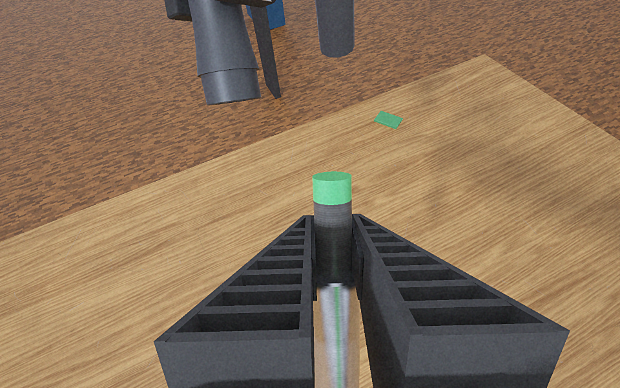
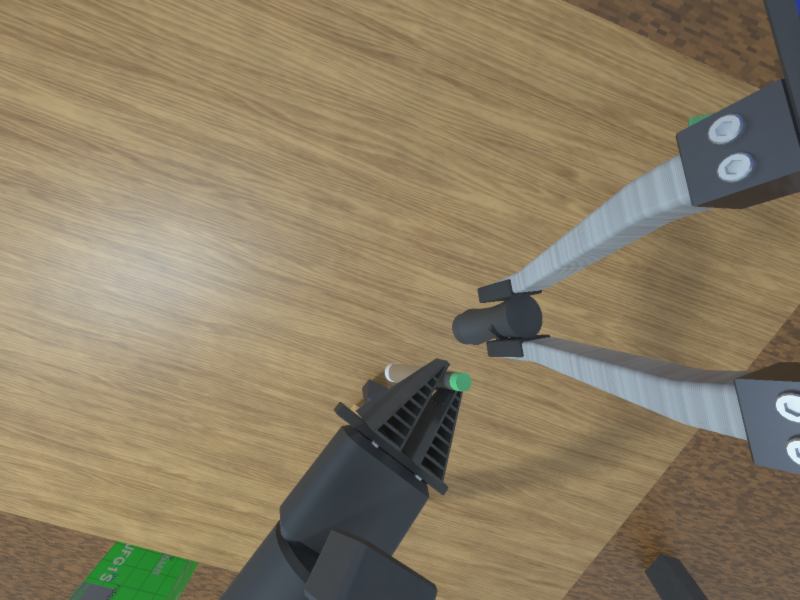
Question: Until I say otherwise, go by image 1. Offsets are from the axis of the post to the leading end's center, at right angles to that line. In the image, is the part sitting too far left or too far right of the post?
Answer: Left
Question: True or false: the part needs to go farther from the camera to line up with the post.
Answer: False
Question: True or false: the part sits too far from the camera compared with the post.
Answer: True
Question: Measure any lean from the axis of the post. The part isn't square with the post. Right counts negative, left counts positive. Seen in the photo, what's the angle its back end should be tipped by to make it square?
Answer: -5°
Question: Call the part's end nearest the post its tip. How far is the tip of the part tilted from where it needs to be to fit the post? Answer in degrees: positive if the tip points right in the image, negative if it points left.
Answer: +5°
